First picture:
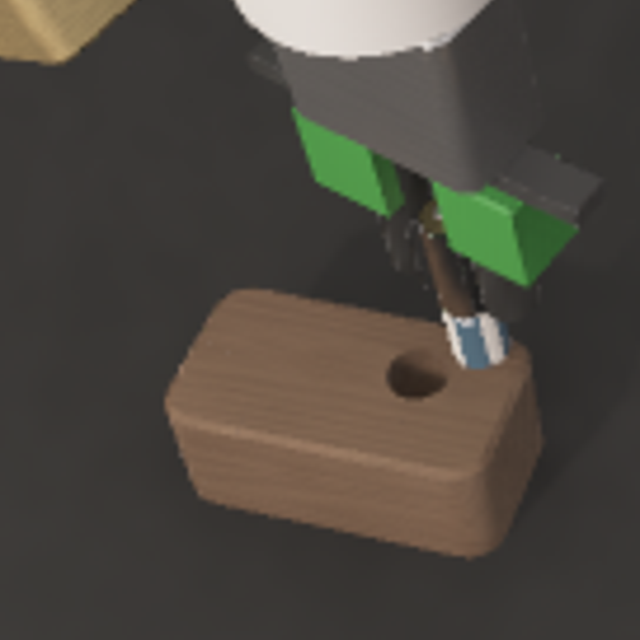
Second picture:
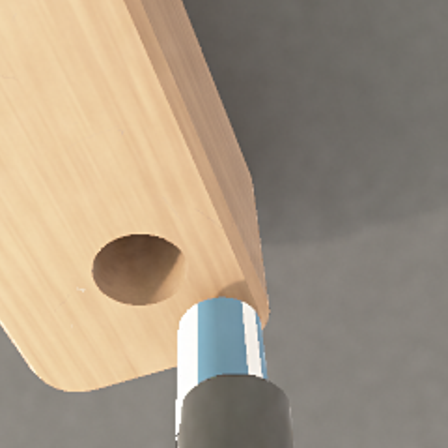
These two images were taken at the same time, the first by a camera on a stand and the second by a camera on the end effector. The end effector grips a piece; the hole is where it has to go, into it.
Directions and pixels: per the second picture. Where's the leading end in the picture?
[220, 328]
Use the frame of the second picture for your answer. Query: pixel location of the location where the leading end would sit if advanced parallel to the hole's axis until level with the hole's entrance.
[219, 311]
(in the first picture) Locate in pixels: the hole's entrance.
[418, 373]
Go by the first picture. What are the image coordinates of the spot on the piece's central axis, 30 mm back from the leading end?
[461, 269]
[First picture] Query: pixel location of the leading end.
[482, 348]
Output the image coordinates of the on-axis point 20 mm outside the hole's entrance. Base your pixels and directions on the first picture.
[407, 324]
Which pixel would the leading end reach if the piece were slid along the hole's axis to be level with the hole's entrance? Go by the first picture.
[484, 356]
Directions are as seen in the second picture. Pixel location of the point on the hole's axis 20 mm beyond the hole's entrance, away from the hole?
[130, 382]
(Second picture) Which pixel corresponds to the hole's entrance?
[140, 270]
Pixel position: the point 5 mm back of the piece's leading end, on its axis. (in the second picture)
[221, 352]
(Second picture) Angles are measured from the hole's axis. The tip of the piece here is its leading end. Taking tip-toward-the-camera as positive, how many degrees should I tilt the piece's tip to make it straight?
4 degrees
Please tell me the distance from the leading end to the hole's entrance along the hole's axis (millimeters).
3.3 mm
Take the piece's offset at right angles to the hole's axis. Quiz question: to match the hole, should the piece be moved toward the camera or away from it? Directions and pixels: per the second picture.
Toward it
